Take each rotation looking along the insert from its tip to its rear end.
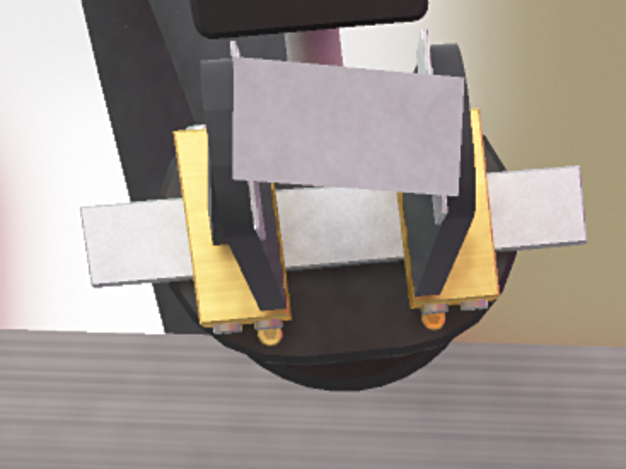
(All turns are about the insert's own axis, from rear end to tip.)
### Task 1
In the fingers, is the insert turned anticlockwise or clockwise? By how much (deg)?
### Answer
Clockwise, 9 degrees

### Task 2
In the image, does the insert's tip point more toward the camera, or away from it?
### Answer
Toward

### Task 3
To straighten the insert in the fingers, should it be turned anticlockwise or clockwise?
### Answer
Anticlockwise
